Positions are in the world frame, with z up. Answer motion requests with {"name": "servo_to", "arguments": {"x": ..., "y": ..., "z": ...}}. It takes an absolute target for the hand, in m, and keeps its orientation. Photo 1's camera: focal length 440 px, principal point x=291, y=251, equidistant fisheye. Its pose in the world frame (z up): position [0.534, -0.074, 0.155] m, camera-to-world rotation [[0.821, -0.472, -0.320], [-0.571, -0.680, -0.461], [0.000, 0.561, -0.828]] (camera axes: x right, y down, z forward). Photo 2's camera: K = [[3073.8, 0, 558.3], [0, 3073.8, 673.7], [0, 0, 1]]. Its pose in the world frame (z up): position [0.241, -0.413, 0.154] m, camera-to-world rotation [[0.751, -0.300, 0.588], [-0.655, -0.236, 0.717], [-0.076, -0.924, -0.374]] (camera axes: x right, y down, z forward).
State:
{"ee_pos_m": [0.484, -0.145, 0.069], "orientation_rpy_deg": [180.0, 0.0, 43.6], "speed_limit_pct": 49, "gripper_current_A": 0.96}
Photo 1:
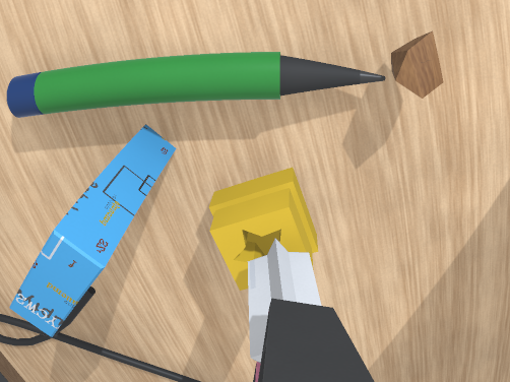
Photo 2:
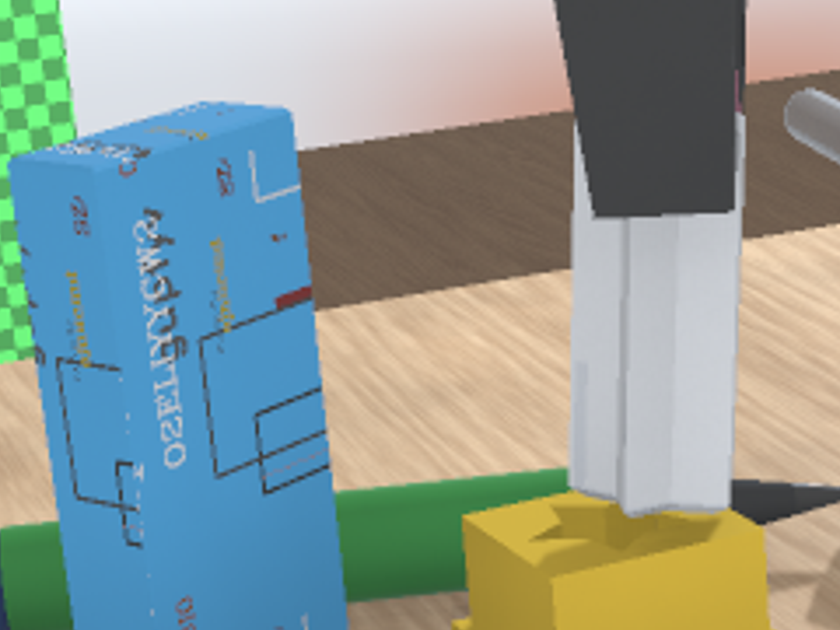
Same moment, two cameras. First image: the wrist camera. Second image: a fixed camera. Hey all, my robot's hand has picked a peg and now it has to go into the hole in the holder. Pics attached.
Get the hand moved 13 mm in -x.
{"name": "servo_to", "arguments": {"x": 0.471, "y": -0.145, "z": 0.069}}

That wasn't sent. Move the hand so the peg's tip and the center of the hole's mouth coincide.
{"name": "servo_to", "arguments": {"x": 0.481, "y": -0.139, "z": 0.066}}
